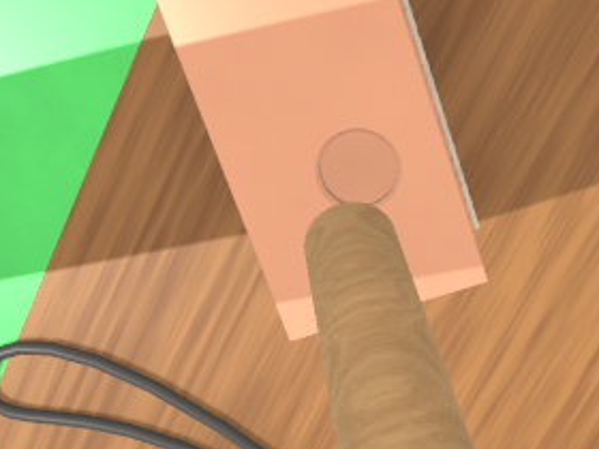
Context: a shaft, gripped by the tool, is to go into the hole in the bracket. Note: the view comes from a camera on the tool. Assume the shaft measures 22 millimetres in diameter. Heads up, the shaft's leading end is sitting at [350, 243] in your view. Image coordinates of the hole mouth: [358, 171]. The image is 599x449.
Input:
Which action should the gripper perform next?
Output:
Swing the shaft's tail end 10 degrees to the left and 11 degrees toward the top of the picture, pivoting on its tip. Shift the shaft 6.7 mm toward the top of the picture. Then guide it straight in.
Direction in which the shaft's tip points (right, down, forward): [-0.16, -0.47, 0.87]
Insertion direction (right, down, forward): [0.01, -0.29, 0.96]
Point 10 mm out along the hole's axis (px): [356, 179]
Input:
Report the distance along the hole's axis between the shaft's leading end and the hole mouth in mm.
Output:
Can't tell exactly from nearly end-on: about 39 to 66 mm. A look from the side would help.
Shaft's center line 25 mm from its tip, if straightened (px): [343, 279]
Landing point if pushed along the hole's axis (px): [360, 194]
